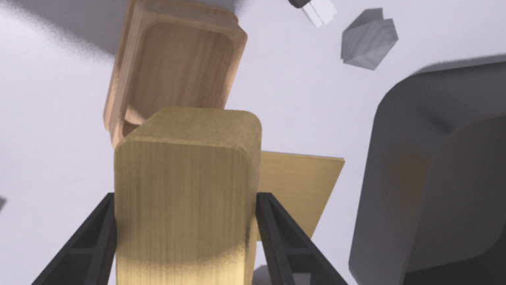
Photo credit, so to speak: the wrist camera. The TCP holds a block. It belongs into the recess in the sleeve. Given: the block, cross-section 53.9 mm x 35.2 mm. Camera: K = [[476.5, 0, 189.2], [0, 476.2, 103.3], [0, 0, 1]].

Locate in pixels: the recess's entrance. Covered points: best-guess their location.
[178, 93]
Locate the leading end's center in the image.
[205, 186]
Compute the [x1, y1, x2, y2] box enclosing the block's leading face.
[157, 107, 260, 264]
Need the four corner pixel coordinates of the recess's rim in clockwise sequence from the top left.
[149, 20], [240, 38], [202, 154], [119, 145]
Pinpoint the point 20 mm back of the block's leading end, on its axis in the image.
[193, 211]
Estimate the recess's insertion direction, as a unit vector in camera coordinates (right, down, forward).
[-0.22, -0.46, 0.86]
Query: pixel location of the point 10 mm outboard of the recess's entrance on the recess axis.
[183, 104]
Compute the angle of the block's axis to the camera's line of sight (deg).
24
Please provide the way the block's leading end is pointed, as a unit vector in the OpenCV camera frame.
[0.21, -0.20, 0.96]
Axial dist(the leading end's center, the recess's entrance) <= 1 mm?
no
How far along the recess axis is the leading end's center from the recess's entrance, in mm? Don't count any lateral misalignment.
54.2 mm
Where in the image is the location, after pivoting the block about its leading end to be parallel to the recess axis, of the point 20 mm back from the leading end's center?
[222, 227]
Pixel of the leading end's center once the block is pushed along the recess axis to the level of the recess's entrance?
[174, 110]
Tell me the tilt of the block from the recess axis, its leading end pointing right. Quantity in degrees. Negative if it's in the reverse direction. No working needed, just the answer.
17
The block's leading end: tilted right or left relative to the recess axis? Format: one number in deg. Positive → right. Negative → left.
17
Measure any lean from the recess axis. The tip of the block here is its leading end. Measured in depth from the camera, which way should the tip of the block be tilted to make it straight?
Toward the camera
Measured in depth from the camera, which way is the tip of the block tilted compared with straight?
Away from the camera
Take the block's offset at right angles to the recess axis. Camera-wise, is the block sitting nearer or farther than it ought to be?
farther
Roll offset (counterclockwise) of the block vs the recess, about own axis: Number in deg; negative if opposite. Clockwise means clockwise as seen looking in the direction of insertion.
15
